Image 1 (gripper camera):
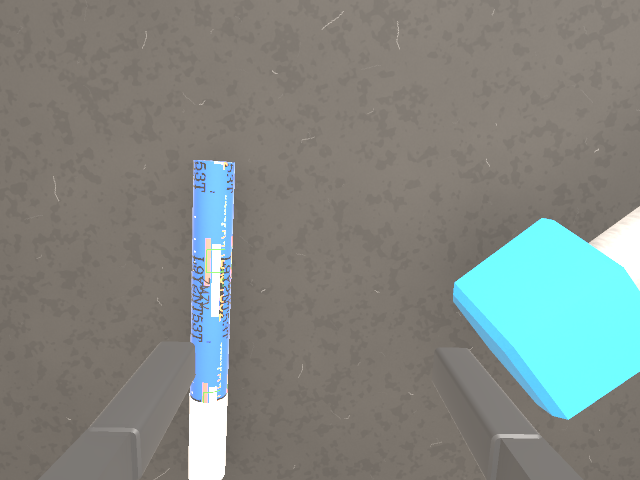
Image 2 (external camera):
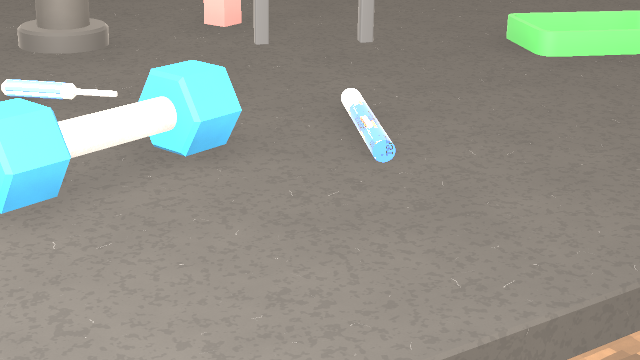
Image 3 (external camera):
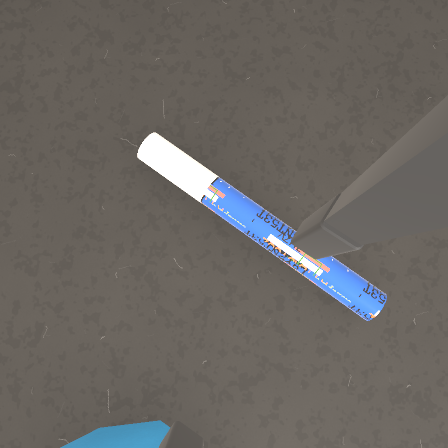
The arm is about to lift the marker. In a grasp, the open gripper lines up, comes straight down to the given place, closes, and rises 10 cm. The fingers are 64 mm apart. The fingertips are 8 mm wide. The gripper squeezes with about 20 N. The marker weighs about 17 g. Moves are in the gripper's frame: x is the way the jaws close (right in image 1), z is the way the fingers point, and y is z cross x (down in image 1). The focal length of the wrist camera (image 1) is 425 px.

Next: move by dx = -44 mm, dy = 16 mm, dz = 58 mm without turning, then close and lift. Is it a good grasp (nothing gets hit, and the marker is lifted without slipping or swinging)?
No.

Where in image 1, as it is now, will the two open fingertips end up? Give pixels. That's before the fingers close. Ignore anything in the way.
(125, 330) and (283, 333)

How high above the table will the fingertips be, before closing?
15 mm

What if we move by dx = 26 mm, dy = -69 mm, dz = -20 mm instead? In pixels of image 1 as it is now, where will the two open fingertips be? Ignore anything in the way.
(296, 81) and (620, 93)

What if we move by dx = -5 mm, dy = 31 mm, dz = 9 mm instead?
(189, 441) and (400, 444)

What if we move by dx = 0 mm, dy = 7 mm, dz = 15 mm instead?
(209, 361) and (417, 365)

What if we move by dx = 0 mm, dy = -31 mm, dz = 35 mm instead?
(220, 226) and (410, 231)

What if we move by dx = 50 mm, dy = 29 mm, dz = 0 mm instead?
(376, 459) and (598, 462)

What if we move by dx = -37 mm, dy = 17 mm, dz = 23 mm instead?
(102, 375) and (299, 379)

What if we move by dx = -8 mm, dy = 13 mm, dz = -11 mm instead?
(151, 428) and (408, 432)
